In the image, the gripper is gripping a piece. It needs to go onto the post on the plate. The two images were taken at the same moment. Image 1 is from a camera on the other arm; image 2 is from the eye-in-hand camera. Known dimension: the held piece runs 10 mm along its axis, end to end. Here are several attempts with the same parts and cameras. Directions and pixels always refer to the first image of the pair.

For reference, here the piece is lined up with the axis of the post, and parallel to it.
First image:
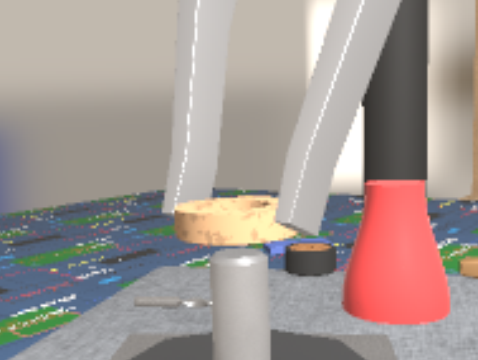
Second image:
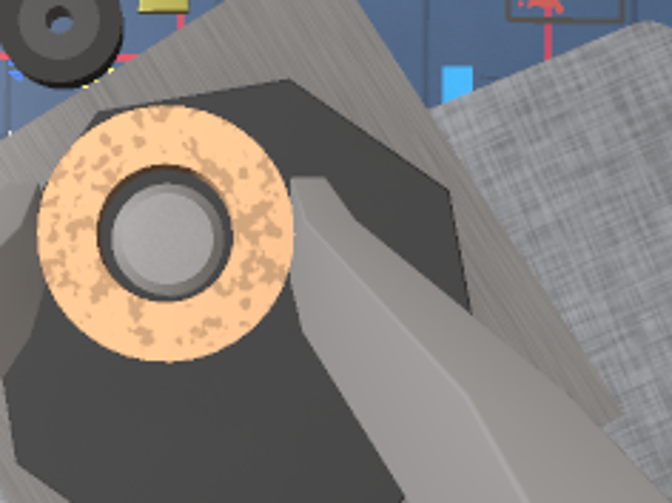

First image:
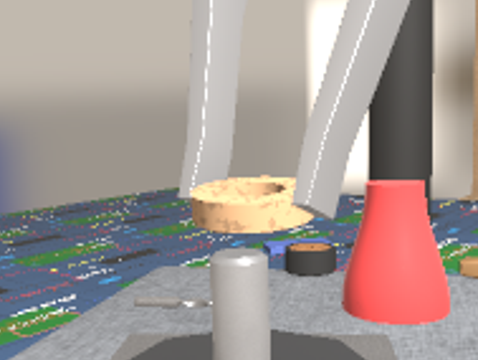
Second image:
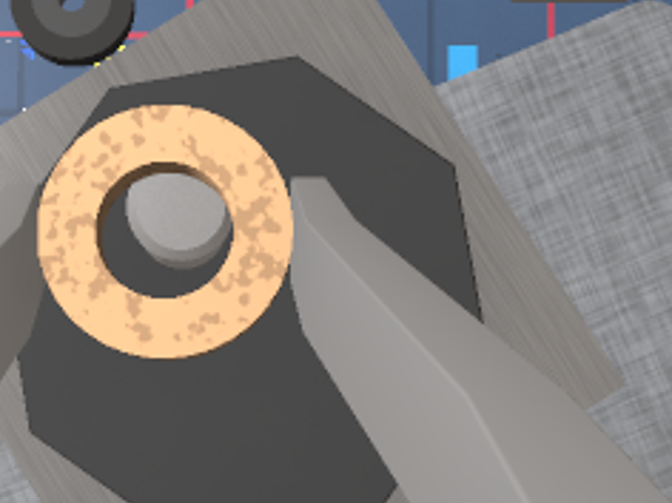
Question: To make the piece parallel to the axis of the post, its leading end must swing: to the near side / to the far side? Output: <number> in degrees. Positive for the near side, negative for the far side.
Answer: 6.0

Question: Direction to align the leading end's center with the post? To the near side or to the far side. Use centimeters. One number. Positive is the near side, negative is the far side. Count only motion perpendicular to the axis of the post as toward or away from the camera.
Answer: 0.4

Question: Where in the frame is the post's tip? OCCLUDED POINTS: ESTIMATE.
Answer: [238, 252]

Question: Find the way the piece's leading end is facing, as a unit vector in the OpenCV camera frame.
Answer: [0.06, 0.97, 0.25]

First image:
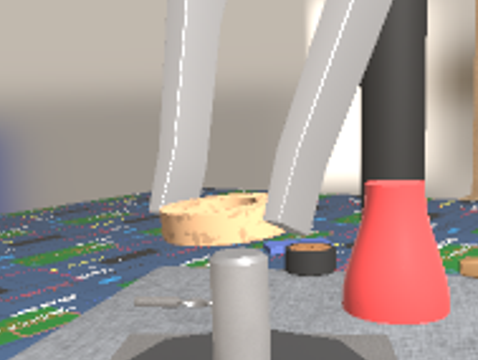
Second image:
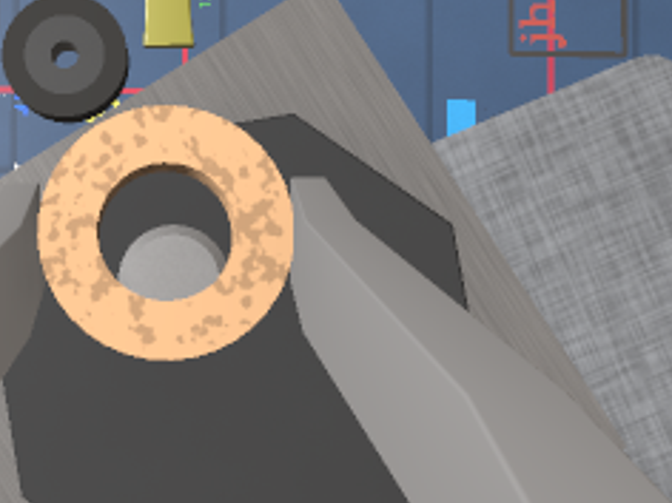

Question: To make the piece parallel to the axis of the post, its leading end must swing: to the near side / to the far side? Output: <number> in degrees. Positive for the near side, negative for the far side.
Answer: 0.4

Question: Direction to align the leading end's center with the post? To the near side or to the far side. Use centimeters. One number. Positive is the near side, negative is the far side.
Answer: -0.7

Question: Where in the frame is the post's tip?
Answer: [238, 252]

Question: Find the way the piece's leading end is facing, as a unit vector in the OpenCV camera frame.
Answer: [0.09, 0.98, 0.15]

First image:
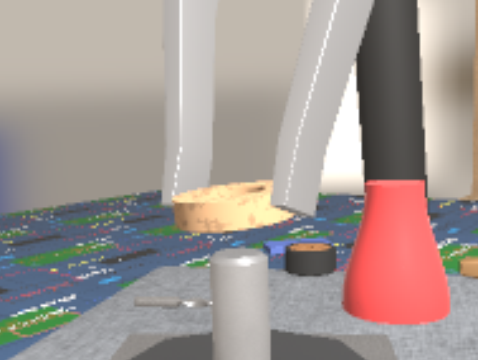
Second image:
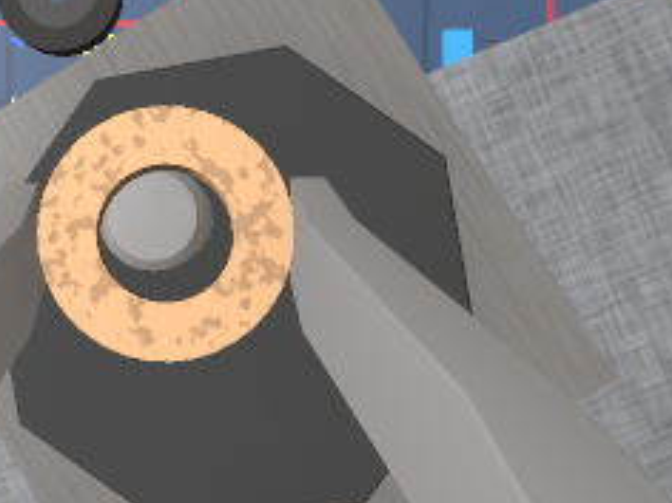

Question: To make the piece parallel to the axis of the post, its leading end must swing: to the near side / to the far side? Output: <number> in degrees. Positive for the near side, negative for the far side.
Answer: 1.4

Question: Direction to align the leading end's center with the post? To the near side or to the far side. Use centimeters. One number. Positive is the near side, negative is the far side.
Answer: 0.5

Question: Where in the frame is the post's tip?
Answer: [238, 252]

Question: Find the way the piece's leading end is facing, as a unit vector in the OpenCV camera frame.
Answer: [0.11, 0.98, 0.17]
